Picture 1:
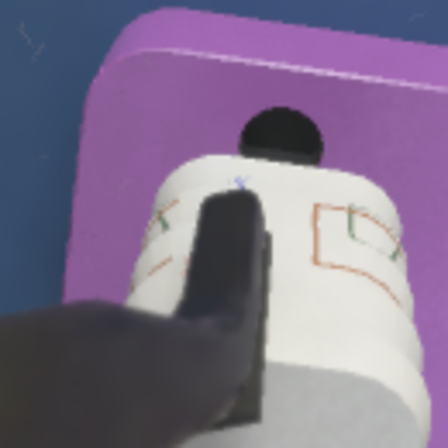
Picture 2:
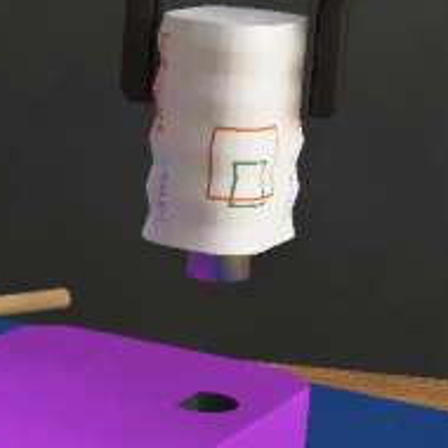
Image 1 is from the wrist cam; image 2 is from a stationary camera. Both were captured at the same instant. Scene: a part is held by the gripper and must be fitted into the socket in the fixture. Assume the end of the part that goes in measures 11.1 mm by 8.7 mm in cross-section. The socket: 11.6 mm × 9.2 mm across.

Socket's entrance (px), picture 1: (280, 147)
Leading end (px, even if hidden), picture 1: (275, 222)
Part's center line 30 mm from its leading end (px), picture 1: (265, 371)
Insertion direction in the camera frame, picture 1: [0.00, -0.21, 0.98]
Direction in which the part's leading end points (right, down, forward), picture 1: [0.00, -0.20, 0.98]
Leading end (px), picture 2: (215, 274)
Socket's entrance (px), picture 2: (205, 402)
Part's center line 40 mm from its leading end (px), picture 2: (236, 36)
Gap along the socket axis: 22.4 mm
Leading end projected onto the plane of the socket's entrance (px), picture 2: (205, 401)
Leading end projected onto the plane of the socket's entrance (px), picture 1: (280, 147)
